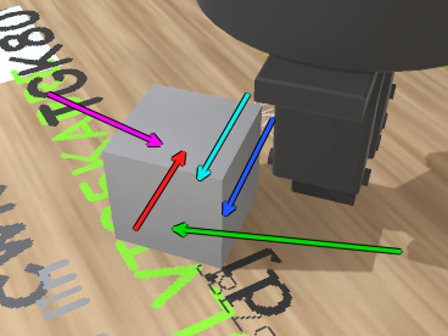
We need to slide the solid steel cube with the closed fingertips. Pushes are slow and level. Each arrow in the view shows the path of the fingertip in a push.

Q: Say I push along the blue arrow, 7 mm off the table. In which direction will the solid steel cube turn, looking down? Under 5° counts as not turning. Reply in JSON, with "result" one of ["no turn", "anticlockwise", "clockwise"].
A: {"result": "clockwise"}
